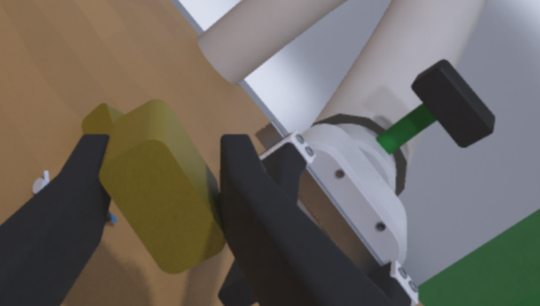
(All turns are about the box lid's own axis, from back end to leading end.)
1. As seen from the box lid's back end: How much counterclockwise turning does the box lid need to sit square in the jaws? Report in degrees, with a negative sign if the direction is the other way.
-31
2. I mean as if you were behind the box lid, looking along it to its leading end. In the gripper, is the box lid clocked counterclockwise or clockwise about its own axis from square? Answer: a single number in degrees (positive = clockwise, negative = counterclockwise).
-31
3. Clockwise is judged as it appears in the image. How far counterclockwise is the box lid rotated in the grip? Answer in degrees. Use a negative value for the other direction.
31
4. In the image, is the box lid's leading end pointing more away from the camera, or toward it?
away
